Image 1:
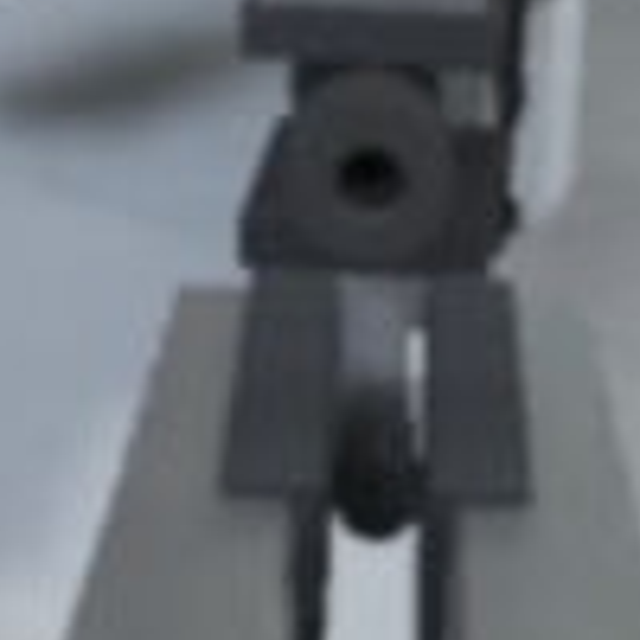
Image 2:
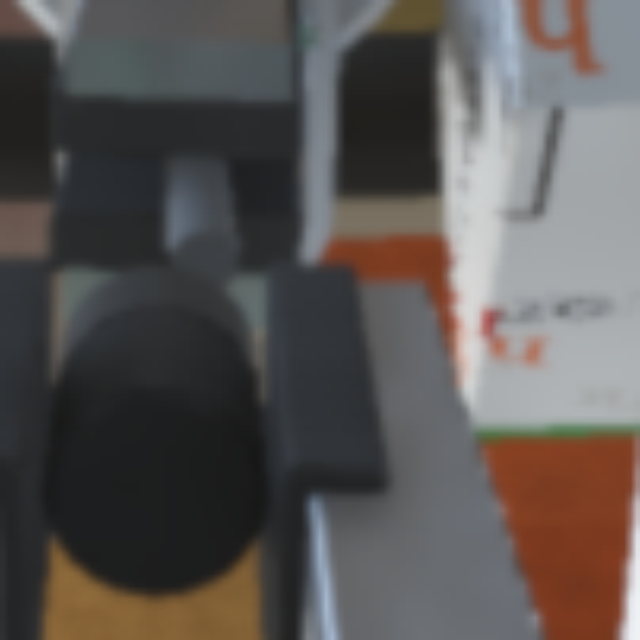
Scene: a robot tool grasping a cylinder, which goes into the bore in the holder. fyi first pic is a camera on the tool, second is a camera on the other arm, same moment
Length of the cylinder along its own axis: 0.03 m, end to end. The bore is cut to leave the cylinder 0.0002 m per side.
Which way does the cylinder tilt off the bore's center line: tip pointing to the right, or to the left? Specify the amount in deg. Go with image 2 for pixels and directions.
0.9 degrees right
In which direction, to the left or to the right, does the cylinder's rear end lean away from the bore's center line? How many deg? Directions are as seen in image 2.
0.9 degrees left
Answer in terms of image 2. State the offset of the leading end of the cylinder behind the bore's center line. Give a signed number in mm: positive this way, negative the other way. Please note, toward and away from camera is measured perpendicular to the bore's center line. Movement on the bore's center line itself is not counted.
0.1
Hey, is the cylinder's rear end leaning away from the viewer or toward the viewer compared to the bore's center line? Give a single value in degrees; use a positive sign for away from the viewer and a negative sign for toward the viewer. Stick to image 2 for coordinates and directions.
0.0
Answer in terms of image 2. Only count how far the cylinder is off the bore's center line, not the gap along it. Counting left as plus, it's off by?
-3.6 mm
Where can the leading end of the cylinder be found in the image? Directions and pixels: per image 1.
x=371, y=327
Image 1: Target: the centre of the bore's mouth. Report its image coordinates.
x=369, y=184
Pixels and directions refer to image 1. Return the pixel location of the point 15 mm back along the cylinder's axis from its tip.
x=374, y=410
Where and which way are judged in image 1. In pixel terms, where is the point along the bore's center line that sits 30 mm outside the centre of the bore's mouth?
x=373, y=327
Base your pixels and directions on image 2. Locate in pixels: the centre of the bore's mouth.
x=158, y=359
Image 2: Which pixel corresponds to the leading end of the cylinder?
x=204, y=263
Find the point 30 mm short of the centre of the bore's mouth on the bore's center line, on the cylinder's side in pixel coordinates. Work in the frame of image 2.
x=160, y=231
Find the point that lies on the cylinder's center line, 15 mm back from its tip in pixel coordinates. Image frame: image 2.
x=199, y=208
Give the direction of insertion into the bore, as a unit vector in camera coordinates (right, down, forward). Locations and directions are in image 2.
[0.00, 0.21, -0.98]
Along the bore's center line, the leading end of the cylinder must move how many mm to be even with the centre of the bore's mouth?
21.8 mm
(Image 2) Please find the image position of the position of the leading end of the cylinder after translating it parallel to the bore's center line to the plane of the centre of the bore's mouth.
x=207, y=360
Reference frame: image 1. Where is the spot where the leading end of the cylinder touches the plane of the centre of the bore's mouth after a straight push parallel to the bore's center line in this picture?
x=368, y=223
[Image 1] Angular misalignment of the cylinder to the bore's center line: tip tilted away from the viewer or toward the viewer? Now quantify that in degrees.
0.9 degrees away
